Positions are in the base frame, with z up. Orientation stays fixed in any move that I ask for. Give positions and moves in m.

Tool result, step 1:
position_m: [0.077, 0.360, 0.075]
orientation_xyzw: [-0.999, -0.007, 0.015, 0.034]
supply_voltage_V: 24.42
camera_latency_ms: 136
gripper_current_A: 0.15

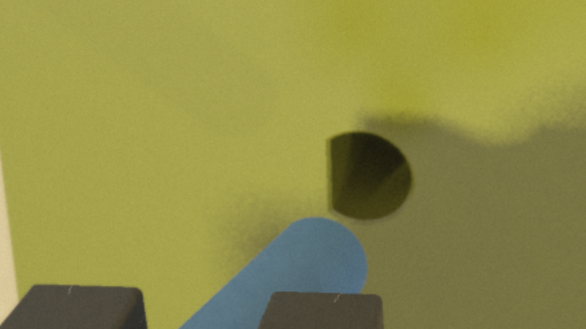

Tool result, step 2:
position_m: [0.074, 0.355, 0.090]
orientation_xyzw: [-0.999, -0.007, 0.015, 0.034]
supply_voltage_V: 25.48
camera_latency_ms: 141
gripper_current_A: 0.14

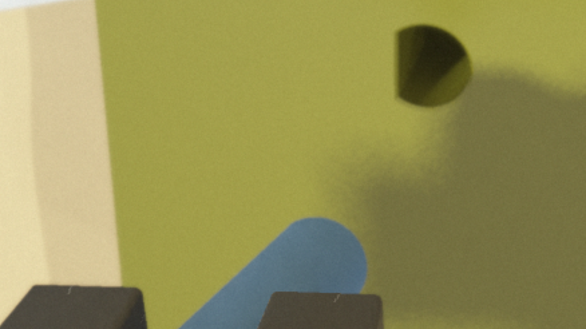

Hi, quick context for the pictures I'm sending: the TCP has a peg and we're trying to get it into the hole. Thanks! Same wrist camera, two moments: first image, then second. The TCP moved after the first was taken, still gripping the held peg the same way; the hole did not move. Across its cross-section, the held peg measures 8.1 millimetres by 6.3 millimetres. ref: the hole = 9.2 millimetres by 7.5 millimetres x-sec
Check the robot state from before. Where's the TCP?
[0.074, 0.355, 0.090]

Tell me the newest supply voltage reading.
25.48 V

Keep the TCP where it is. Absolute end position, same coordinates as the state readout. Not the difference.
[0.074, 0.355, 0.090]
